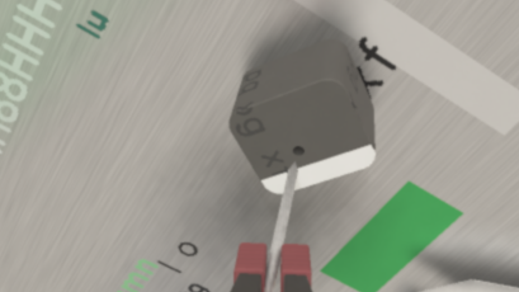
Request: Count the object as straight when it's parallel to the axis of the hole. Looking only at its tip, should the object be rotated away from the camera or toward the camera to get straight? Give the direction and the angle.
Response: Away from the camera, 2.5°

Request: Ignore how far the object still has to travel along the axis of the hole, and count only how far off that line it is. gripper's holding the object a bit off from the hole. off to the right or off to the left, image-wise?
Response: to the left

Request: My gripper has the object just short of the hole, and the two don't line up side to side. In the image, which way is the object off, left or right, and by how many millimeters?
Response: Left, 1 mm

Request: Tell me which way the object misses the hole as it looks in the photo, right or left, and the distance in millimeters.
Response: Left, 1 millimeter

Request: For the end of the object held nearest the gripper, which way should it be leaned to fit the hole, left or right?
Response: right
